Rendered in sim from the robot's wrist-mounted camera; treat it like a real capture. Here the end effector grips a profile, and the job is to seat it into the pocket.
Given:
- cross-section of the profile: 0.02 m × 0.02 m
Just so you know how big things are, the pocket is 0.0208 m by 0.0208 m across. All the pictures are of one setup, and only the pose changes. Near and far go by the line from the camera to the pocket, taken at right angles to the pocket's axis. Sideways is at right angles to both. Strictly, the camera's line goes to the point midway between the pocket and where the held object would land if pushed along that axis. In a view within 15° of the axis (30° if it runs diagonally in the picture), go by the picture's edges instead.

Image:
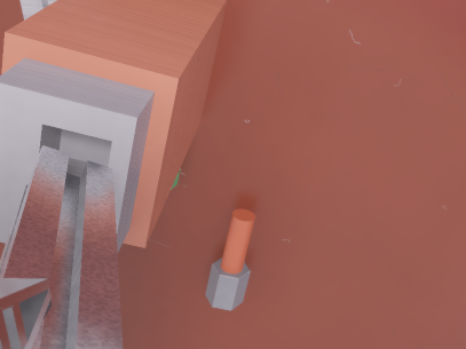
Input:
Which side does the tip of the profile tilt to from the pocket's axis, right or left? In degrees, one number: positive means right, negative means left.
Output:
-8
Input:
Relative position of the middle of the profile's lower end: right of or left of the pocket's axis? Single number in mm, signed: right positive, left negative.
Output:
3
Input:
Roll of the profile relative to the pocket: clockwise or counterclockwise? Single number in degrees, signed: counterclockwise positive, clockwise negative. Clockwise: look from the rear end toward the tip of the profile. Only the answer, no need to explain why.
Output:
-12
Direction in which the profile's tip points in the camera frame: [-0.35, -0.30, 0.89]

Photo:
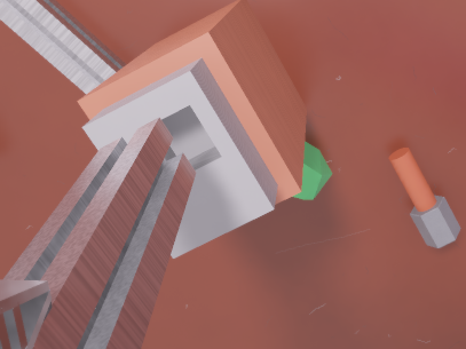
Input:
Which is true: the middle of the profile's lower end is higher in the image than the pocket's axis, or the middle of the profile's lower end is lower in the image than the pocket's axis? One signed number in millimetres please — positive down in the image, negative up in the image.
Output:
-5
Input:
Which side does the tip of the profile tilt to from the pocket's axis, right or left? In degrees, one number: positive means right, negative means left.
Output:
-3
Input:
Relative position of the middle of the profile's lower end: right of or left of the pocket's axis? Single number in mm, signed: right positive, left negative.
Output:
-3
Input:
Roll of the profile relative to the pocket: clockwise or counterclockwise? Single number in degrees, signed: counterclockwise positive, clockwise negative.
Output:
0
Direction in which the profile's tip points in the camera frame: [-0.12, -0.37, 0.92]
